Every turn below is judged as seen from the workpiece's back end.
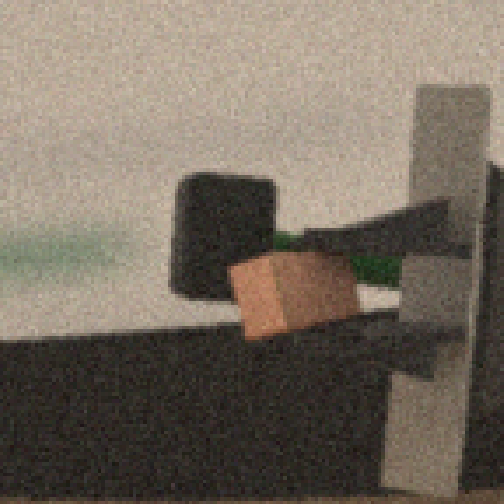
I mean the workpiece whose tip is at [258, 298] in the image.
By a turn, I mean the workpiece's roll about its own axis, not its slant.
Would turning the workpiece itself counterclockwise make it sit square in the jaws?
Yes

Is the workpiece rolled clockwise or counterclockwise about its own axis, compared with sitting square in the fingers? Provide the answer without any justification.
Clockwise
